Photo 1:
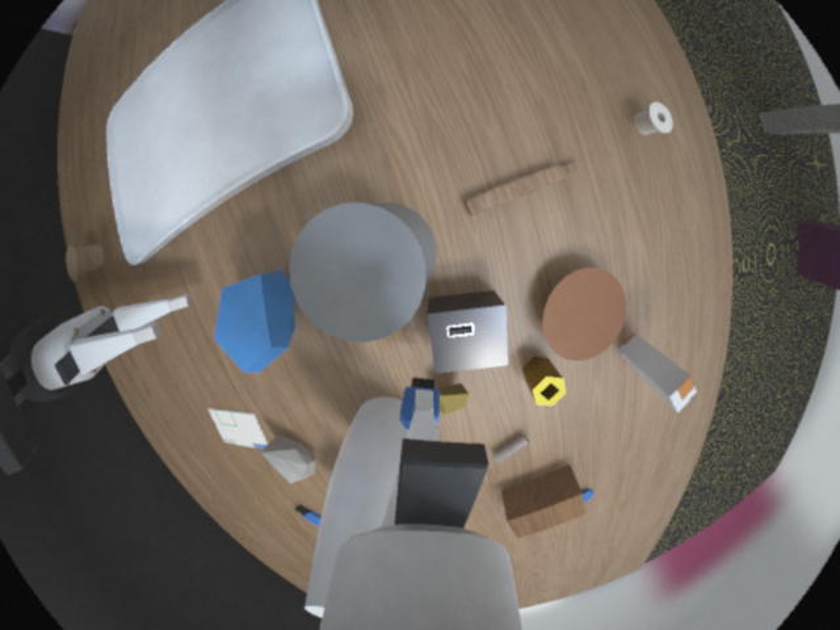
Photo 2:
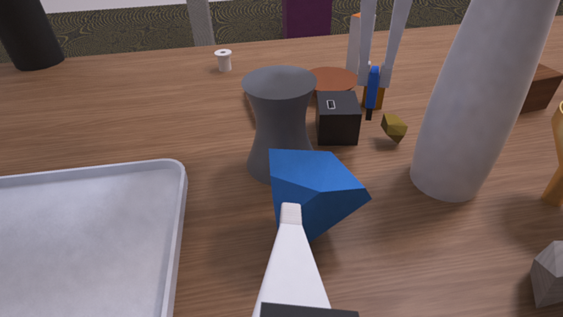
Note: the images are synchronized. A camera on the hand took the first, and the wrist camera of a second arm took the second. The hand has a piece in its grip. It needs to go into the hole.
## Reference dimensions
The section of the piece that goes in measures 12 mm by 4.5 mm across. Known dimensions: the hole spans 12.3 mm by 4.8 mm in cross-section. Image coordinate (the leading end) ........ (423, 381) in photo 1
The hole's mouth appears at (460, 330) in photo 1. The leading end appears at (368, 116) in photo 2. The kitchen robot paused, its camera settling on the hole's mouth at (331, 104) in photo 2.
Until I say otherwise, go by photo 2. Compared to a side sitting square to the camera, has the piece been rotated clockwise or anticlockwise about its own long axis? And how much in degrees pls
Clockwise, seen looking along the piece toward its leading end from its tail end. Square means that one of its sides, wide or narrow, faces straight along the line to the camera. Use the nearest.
Can't tell exactly from this view: probably between 5 deg clockwise and 25 deg anticlockwise. I'd look again from closer, or from another side.
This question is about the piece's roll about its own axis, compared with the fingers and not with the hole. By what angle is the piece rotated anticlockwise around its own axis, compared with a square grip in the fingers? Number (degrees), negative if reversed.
0
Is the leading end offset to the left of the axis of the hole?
no
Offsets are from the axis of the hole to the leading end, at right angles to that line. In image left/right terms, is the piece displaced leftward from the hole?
No
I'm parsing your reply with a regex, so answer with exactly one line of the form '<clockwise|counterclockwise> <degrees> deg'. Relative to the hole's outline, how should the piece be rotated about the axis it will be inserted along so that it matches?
counterclockwise 14 deg
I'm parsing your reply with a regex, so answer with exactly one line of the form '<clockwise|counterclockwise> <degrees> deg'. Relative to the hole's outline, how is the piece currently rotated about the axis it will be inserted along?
clockwise 14 deg
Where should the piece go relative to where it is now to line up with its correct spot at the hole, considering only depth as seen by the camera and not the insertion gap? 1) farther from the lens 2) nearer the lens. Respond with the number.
1
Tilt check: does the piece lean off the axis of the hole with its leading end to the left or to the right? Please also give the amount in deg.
right, 1 deg
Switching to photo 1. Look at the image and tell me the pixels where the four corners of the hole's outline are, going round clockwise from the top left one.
(447, 327), (472, 324), (473, 333), (448, 336)
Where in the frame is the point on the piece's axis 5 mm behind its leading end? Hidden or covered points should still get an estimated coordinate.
(422, 386)
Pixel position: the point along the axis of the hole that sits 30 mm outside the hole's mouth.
(465, 357)
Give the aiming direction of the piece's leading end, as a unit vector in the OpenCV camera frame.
[0.06, -0.30, 0.95]
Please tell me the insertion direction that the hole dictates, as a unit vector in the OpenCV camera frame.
[0.06, -0.32, 0.95]
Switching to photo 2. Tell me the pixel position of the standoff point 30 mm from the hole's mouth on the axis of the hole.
(333, 70)
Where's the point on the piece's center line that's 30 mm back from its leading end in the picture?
(373, 80)
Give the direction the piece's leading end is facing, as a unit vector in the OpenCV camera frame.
[0.05, 0.77, 0.64]
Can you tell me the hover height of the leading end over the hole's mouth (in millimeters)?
2.1 mm
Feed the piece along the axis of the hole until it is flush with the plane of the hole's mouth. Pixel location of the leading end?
(368, 118)
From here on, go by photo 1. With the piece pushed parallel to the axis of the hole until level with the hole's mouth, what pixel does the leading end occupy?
(423, 379)
